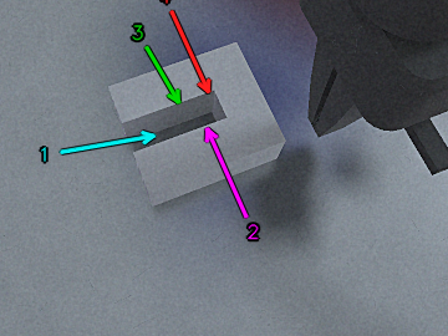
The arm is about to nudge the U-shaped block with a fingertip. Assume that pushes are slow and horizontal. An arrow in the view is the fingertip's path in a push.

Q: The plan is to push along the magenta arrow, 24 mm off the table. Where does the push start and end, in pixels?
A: From (246, 216) to (207, 129)

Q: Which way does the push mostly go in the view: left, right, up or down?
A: up

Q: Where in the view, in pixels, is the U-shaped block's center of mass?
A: (199, 121)

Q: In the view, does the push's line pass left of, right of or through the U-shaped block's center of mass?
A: Through it

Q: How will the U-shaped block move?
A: It slides along with almost no turn.
